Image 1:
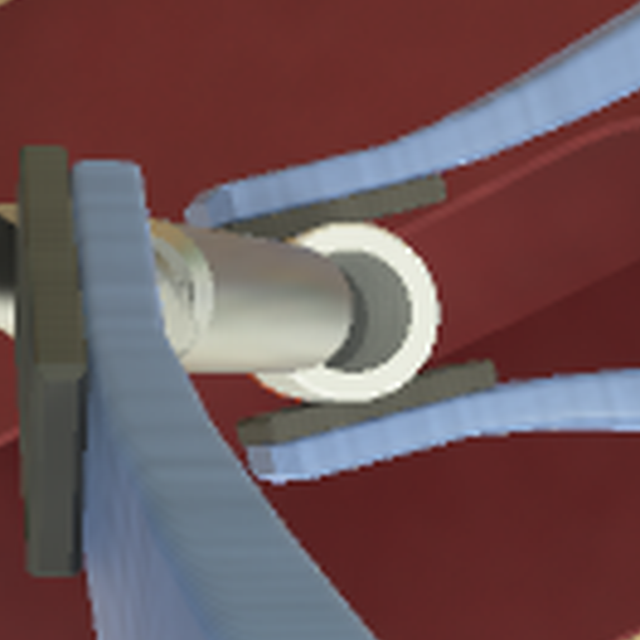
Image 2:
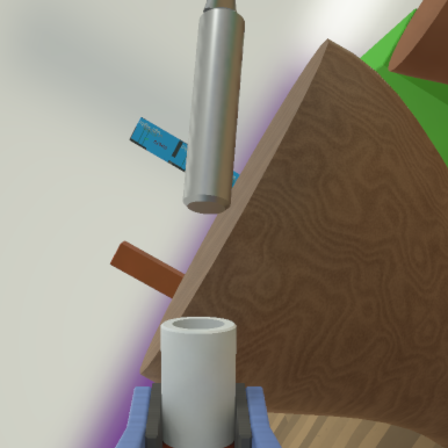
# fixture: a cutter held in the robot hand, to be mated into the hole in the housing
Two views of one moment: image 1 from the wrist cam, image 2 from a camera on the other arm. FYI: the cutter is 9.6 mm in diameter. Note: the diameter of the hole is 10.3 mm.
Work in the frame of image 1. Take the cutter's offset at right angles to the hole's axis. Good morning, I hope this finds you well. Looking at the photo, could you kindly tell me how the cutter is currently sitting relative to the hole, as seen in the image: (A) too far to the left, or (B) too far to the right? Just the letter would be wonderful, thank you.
A
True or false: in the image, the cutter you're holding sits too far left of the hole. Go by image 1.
True
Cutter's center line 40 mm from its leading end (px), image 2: (222, 22)
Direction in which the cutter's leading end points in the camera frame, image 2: [-0.08, 0.99, -0.13]
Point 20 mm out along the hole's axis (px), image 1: (391, 303)
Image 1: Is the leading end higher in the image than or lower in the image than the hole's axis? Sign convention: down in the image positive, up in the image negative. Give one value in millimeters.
0.4
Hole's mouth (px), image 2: (198, 323)
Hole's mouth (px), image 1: (351, 310)
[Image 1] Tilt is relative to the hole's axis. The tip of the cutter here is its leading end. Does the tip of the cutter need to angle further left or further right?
Further left
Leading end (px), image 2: (206, 207)
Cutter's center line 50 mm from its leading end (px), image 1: (89, 290)
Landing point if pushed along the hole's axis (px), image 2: (205, 316)
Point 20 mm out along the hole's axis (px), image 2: (198, 220)
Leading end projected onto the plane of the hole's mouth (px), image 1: (257, 315)
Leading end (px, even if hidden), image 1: (292, 308)
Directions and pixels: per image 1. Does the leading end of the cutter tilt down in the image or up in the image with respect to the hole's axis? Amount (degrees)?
0°
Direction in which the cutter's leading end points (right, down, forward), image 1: [0.35, 0.16, 0.92]
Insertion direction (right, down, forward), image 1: [-0.02, 0.17, 0.98]
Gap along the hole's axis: 22.0 mm
